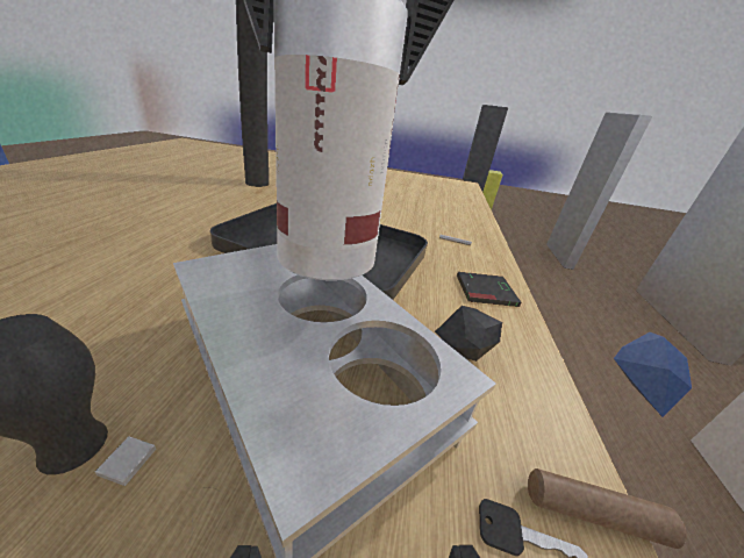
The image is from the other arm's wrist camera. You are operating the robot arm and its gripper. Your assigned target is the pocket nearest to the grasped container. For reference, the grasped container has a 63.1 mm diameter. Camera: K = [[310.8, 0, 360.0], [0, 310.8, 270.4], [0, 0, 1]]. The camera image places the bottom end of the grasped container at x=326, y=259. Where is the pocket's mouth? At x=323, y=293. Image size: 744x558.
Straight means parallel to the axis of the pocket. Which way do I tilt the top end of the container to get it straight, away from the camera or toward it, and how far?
Toward the camera, 4.4 degrees
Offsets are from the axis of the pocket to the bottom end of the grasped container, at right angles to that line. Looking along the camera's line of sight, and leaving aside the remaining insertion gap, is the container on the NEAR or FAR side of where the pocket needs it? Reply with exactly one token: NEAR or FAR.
NEAR
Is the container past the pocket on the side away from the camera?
No
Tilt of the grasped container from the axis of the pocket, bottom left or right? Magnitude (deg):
left, 0.3 degrees
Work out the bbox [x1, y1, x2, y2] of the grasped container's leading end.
[280, 243, 370, 280]
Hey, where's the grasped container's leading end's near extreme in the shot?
x=325, y=280
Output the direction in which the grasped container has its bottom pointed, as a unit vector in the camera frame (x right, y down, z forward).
[-0.10, 0.90, 0.43]
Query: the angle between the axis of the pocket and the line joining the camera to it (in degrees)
55.2 degrees
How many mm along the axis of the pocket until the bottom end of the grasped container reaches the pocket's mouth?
32.8 mm
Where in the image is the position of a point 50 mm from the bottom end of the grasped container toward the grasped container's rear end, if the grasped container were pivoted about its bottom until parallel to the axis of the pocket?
x=330, y=184
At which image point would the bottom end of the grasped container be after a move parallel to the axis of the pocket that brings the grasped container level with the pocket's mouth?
x=324, y=299
